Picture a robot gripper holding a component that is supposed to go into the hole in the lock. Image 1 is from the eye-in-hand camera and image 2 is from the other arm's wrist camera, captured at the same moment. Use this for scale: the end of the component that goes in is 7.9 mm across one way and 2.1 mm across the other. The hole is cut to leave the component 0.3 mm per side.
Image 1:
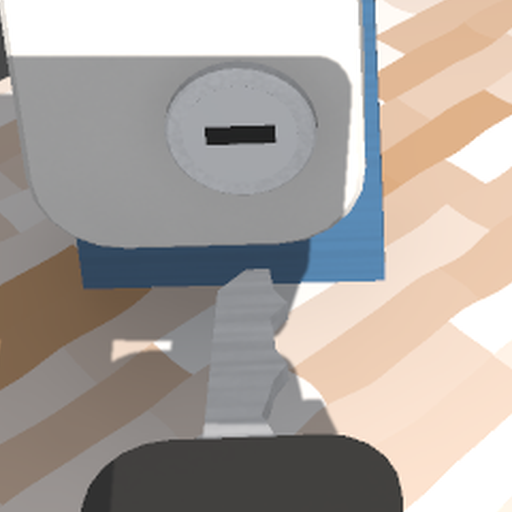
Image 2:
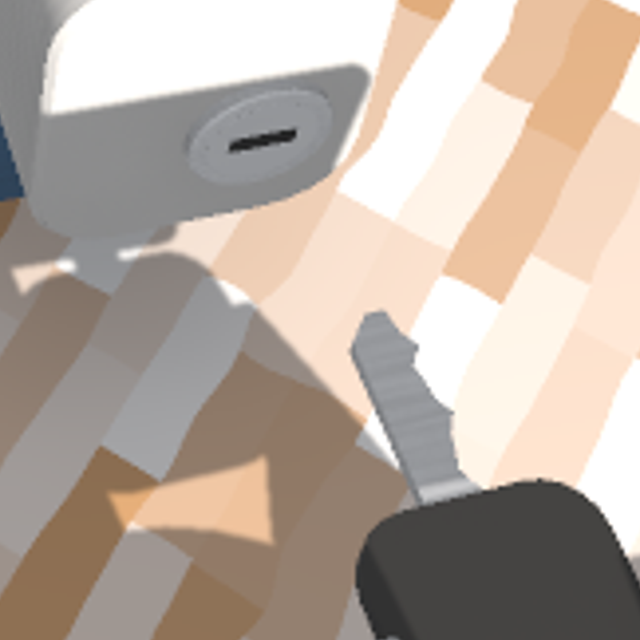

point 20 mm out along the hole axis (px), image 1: (227, 247)
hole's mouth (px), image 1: (240, 135)
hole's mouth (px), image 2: (262, 140)
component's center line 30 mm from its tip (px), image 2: (488, 569)

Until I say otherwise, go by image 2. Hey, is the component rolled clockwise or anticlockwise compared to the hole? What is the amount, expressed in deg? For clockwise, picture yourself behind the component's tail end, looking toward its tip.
0 degrees
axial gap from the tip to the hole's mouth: 25 mm
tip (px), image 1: (258, 277)
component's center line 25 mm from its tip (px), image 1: (245, 471)
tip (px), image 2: (373, 316)
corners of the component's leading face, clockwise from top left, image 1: (246, 269), (268, 268), (270, 284), (247, 285)
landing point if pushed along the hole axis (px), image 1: (270, 130)
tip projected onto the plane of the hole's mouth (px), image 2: (292, 132)
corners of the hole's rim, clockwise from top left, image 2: (230, 140), (297, 127), (294, 140), (227, 153)

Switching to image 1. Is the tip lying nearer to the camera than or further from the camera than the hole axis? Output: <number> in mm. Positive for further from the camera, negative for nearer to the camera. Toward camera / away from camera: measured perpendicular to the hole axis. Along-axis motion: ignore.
-1
